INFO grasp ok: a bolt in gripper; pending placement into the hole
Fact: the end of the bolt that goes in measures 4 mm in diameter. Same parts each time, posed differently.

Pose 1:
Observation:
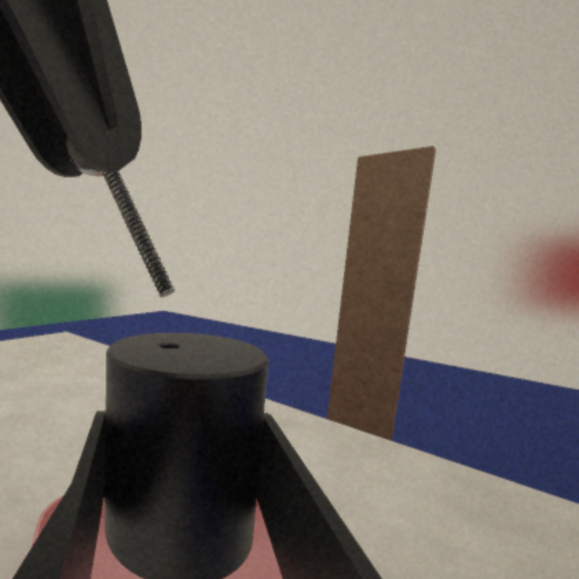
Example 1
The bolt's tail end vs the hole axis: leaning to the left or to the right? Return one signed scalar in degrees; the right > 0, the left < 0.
-27
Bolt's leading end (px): (167, 294)
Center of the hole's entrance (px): (169, 345)
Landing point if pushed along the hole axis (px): (165, 351)

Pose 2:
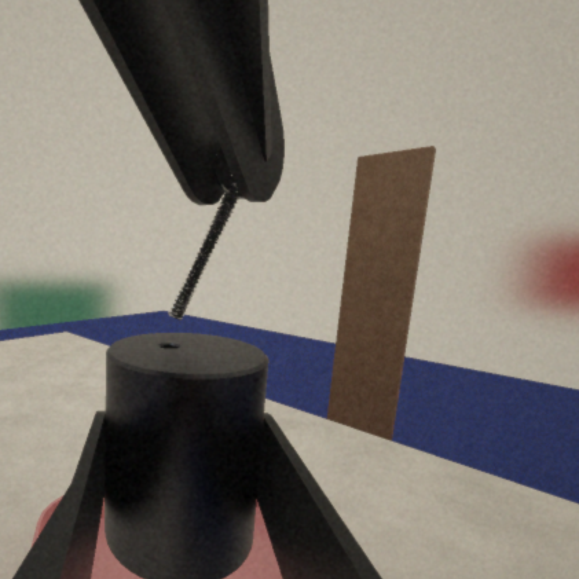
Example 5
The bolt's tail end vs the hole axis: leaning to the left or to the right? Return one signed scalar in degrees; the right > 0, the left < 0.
22
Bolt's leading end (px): (175, 317)
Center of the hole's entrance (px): (169, 345)
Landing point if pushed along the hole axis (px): (174, 340)
